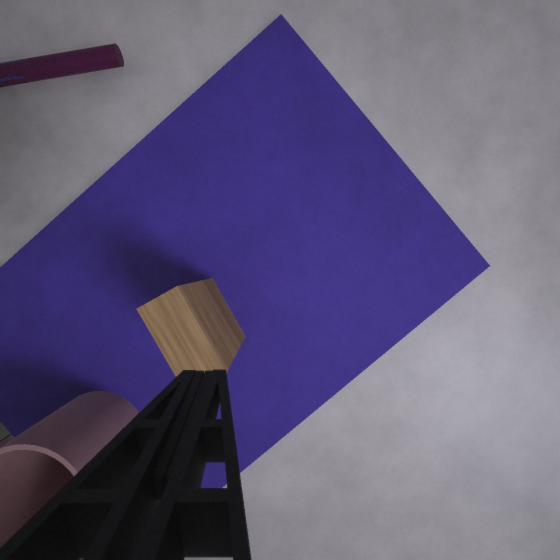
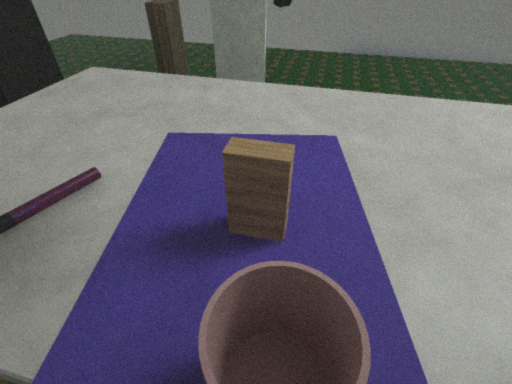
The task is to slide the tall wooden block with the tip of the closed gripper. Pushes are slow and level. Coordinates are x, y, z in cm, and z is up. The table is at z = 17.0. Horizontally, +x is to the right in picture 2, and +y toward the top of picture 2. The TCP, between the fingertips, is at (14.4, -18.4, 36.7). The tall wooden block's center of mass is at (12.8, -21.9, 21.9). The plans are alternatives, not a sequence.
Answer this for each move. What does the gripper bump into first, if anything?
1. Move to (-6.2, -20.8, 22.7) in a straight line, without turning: Nothing
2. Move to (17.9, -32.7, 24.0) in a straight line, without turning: Nothing
